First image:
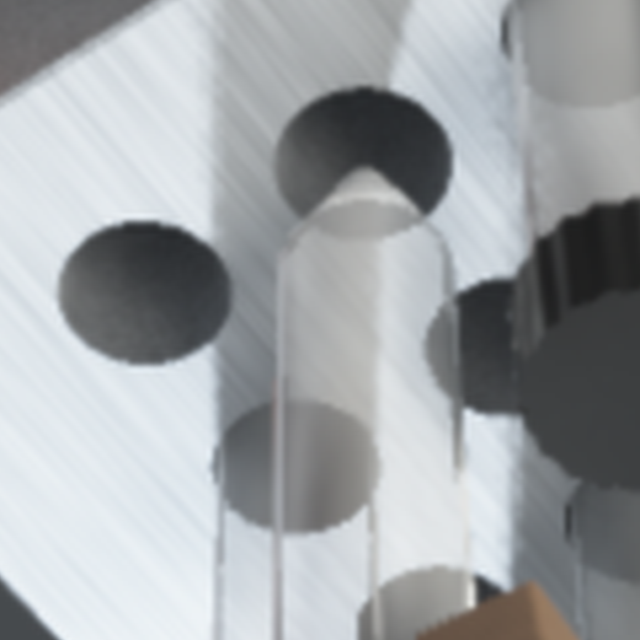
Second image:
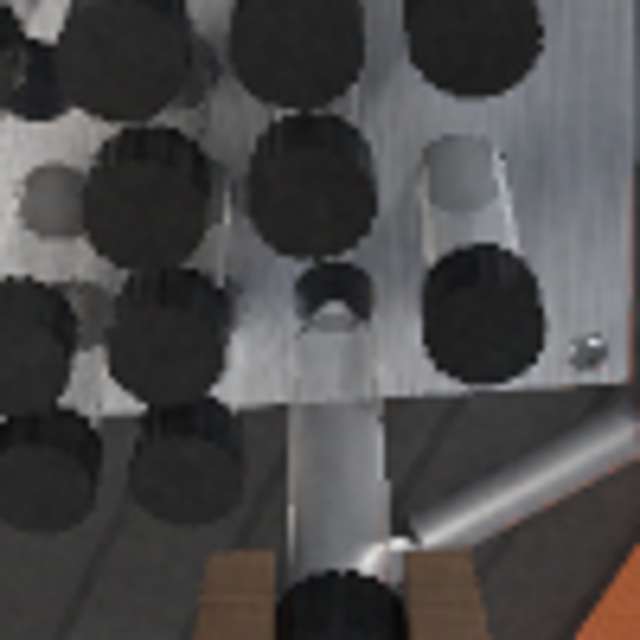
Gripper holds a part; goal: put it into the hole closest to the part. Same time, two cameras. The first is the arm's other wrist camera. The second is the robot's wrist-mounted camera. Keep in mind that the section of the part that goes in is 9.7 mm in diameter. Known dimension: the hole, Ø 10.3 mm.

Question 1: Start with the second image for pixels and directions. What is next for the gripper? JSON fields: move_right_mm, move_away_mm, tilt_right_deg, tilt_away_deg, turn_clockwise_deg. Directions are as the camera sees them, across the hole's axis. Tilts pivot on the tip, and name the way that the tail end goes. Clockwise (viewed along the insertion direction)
{"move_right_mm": 0.0, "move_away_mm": 0.0, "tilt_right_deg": 0, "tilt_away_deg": 0, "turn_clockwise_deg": 0}
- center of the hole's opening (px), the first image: [363, 164]
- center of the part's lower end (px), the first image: [364, 187]
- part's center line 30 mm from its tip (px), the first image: [371, 520]
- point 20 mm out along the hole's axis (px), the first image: [369, 372]
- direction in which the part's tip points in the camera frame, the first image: [0.00, -0.57, 0.82]
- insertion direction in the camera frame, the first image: [-0.01, -0.57, 0.82]
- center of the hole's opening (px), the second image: [334, 298]
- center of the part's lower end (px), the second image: [334, 308]
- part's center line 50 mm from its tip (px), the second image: [339, 597]
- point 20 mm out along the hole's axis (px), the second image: [335, 395]
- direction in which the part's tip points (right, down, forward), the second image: [0.00, -0.57, 0.82]
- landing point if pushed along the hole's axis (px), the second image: [334, 297]
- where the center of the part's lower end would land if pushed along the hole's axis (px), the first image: [363, 165]
